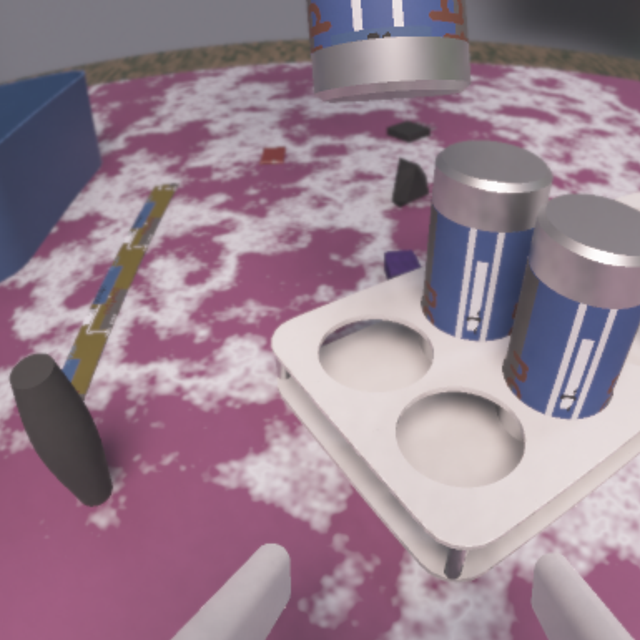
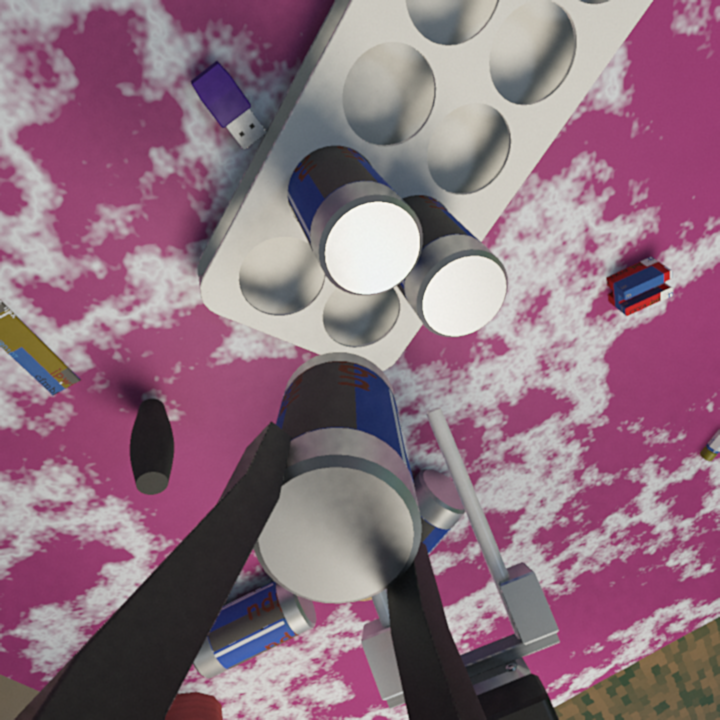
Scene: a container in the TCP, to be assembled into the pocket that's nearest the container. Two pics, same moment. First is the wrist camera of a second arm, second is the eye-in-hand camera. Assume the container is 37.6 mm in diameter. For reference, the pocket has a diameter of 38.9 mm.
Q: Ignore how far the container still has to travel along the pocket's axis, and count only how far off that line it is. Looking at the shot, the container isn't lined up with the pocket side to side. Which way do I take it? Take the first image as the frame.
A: Left
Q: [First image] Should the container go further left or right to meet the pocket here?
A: left
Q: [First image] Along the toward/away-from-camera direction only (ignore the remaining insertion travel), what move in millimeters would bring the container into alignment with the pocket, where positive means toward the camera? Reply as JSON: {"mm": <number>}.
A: {"mm": -5}
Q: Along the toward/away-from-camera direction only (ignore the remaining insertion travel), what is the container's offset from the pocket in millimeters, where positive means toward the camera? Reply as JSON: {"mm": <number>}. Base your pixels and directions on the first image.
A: {"mm": 5}
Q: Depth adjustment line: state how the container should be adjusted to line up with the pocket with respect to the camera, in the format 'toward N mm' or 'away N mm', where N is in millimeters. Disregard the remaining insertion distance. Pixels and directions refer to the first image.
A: away 5 mm
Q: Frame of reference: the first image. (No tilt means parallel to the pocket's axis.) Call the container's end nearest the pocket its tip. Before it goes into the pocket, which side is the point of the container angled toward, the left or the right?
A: It's angled toward the right.
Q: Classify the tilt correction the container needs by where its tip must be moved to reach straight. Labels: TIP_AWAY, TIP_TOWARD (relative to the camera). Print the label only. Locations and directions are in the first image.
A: TIP_AWAY
